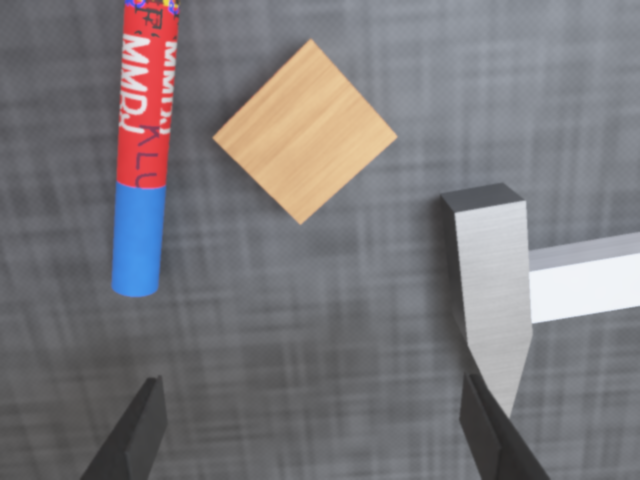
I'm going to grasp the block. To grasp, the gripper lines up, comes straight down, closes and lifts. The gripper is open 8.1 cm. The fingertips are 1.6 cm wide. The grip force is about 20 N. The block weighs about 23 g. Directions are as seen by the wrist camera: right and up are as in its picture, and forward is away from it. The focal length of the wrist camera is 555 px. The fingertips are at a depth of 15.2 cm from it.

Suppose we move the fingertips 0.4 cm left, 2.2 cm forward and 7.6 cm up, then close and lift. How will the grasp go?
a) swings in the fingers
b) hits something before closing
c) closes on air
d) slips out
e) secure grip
e

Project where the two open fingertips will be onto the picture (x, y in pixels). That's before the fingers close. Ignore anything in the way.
(171, 134) and (429, 133)
